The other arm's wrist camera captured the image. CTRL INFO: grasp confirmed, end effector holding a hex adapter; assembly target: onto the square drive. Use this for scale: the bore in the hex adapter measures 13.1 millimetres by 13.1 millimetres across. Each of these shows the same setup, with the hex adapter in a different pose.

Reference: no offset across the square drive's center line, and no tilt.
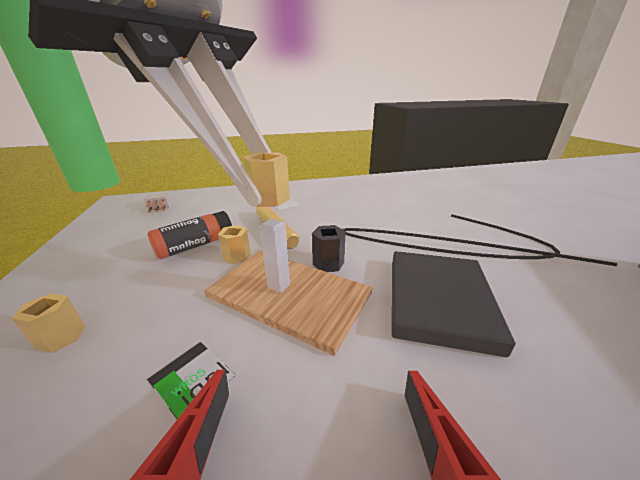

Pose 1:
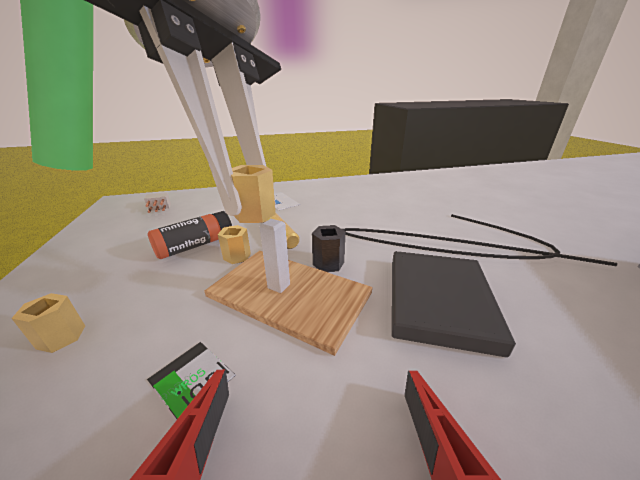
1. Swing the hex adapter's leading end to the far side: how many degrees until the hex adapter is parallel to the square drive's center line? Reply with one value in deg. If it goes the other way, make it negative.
0
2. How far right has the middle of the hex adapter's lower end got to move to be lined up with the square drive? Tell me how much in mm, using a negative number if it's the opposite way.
10.4
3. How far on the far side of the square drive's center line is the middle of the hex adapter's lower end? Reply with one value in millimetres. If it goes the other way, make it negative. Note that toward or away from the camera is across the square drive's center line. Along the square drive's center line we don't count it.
-11.3

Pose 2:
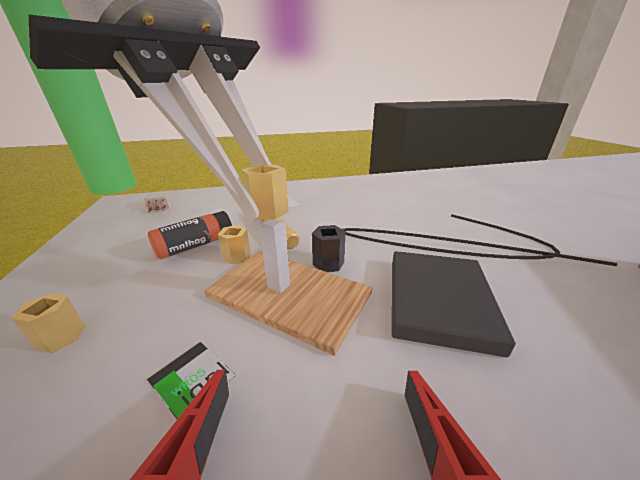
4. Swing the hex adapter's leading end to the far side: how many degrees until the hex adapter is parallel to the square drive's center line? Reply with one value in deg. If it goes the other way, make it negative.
3
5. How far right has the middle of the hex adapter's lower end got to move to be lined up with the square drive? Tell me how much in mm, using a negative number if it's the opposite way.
1.7
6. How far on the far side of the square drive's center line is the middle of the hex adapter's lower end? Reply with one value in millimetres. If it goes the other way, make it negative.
-5.4

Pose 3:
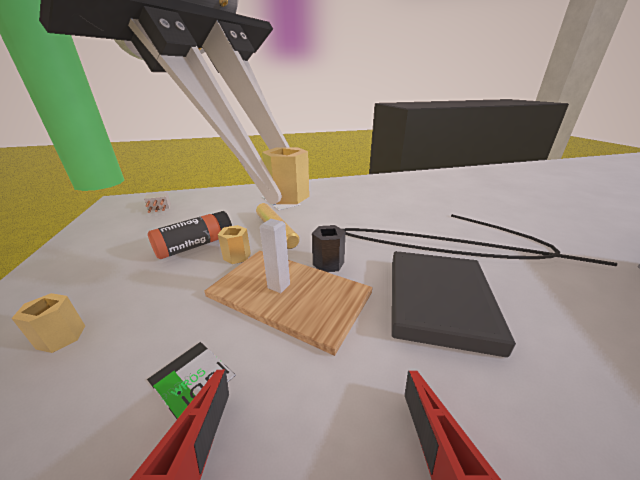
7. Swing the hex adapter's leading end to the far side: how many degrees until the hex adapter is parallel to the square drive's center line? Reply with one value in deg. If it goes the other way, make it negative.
0
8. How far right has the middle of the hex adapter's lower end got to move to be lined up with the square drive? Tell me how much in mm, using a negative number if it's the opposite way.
-11.5
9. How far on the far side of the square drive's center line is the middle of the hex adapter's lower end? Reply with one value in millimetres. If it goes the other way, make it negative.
-8.6
